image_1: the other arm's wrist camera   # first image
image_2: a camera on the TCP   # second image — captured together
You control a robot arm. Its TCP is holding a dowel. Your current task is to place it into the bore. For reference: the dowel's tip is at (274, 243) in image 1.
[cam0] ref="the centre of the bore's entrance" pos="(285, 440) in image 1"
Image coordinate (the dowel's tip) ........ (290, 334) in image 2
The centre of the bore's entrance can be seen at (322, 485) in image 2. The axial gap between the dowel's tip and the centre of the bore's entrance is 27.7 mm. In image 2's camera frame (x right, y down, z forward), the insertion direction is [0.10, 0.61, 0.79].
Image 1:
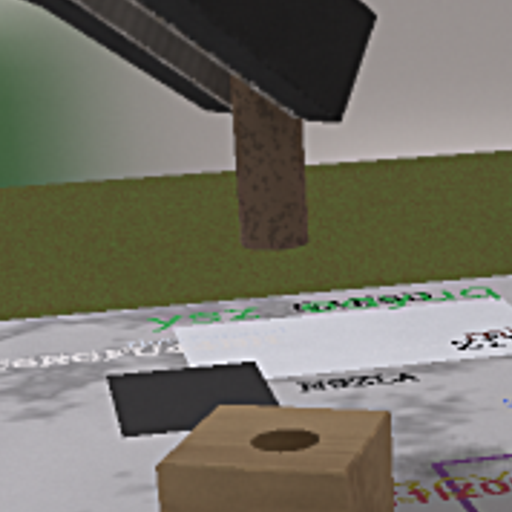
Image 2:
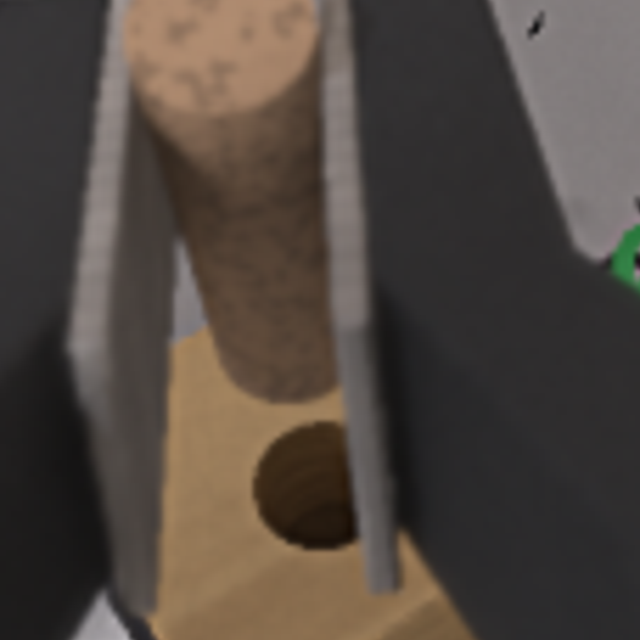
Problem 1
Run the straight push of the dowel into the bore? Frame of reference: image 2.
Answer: Yes. It's lined up and straight, so slide it straight in.
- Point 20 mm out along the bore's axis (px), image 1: (276, 299)
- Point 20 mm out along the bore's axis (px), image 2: (297, 382)
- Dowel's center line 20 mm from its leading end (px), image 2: (256, 187)
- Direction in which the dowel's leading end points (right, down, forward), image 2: [0.10, 0.61, 0.79]
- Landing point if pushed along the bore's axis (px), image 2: (326, 484)
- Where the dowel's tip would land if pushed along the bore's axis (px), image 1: (287, 440)
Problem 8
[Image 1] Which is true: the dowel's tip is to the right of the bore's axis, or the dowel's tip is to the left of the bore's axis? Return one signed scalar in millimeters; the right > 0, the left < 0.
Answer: 0.2
